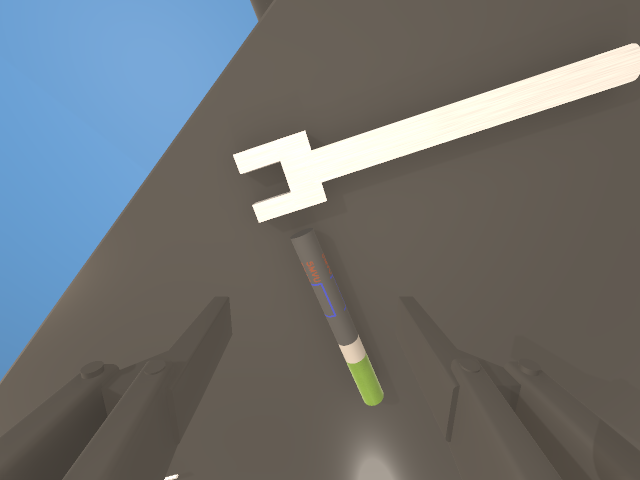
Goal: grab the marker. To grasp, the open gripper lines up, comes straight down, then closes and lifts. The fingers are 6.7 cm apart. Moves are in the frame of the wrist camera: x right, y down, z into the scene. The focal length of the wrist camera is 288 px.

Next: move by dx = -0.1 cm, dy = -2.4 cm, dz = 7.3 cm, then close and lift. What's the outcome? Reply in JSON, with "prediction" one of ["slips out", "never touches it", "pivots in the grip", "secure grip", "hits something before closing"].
{"prediction": "secure grip"}
